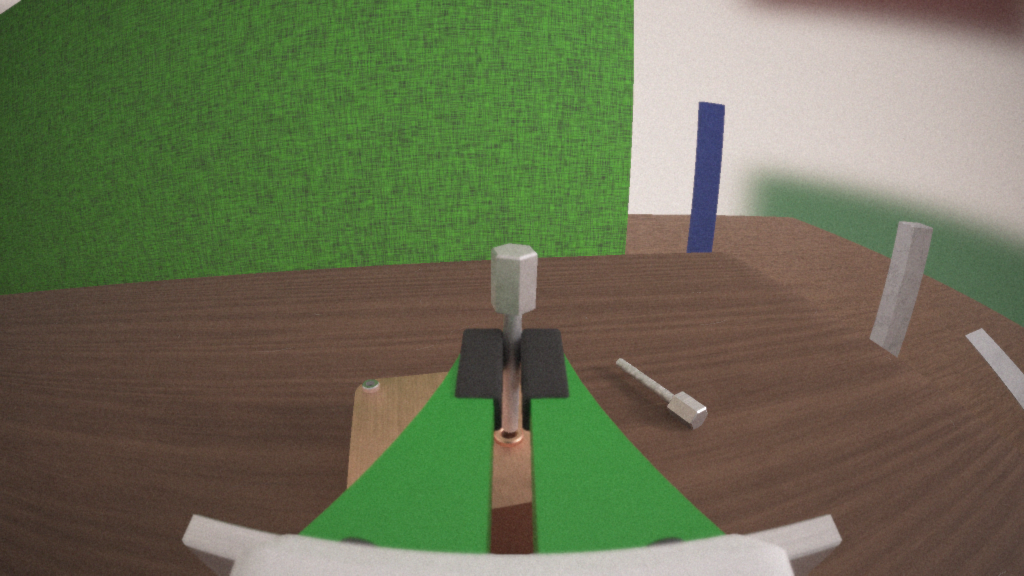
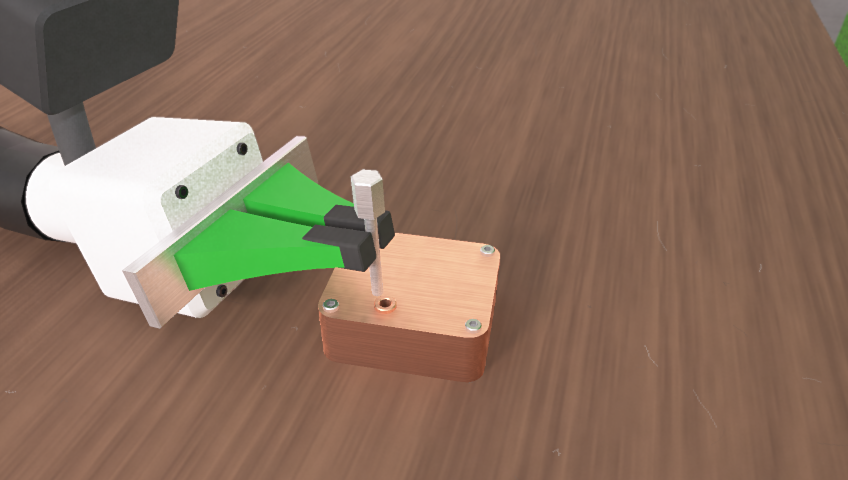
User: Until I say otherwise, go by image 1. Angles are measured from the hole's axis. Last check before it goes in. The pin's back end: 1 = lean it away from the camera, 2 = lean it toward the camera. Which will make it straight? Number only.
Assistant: 1
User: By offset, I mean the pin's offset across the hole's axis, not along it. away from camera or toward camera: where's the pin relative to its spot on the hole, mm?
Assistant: toward camera, 2.8 mm
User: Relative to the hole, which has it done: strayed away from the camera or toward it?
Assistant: toward
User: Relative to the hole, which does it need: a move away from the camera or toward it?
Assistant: away
